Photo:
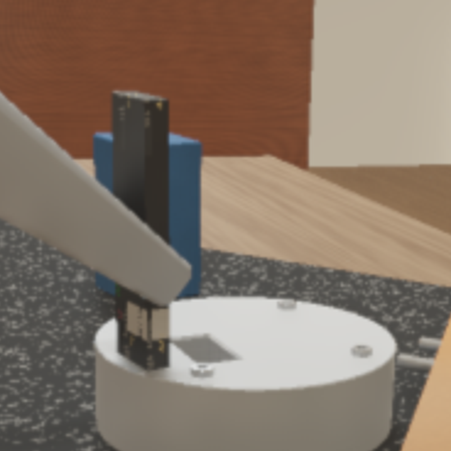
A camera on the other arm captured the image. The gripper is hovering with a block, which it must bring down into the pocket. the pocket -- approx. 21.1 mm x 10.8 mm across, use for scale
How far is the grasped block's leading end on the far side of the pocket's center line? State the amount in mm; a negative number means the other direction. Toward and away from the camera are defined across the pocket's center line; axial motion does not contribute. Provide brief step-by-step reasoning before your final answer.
Tip at (143, 360), pocket at (204, 348)
Gap along the axis ≈ 0.5 mm
Pushed straight in, it lands at (143, 362)
Its miss has a component of 13.6 px towards the camera
Scale that way ≈ 1.3 px/mm
Offset = 13.6 / 1.3 = 10.5 mm
Answer: -10.5

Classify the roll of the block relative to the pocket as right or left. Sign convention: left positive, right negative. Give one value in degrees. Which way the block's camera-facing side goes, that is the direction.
-8

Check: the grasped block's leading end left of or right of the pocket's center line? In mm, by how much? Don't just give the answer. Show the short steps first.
Tip at (143, 360), pocket at (204, 348)
Gap along the axis ≈ 0.5 mm
Pushed straight in, it lands at (143, 362)
Its miss has a component of 61.2 px left
Scale that way ≈ 4.15 px/mm
Offset = 61.2 / 4.15 = 14.7 mm
Answer: left, 14.7 mm

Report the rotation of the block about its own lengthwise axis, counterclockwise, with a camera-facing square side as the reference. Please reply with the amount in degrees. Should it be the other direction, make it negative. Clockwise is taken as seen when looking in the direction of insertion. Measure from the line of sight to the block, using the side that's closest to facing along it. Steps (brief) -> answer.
Across its tip, its midline runs from (131, 362) to (154, 358)
Square to the camera, that would run from (130, 360) to (155, 360)
So it's rolled about 26° counterclockwise
Answer: 26
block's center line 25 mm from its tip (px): (141, 259)
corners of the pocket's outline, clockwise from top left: (169, 338), (208, 334), (241, 358), (199, 363)
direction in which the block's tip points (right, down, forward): [-0.06, 0.96, 0.28]
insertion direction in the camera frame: [-0.07, 0.95, 0.30]
